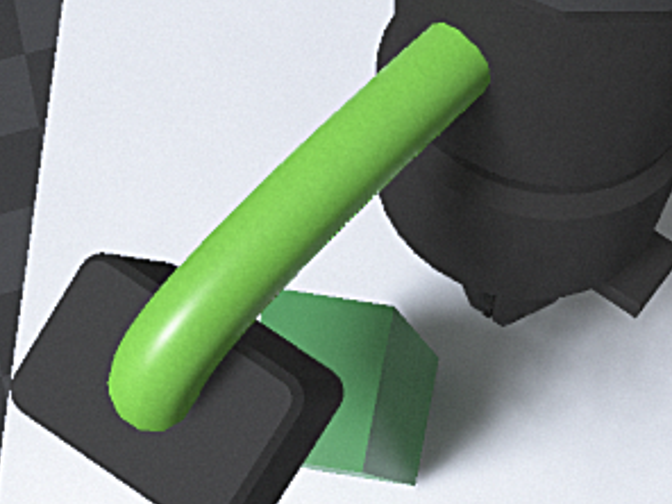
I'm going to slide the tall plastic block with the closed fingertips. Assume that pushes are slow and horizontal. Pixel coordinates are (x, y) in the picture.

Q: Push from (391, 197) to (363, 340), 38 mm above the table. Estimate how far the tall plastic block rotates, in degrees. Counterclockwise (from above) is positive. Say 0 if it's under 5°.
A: 0
